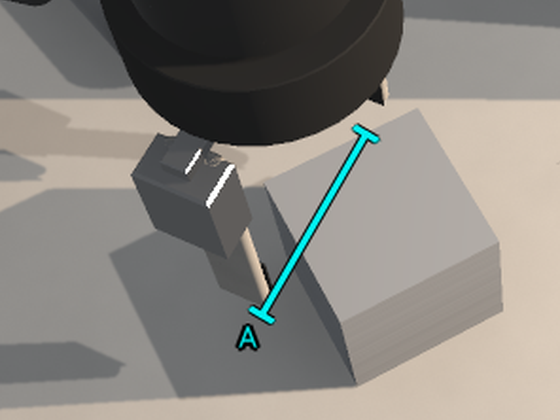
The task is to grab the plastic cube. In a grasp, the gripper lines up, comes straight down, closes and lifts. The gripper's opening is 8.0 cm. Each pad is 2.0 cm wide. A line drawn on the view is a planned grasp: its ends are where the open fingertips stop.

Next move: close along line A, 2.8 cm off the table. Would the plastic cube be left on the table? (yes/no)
yes
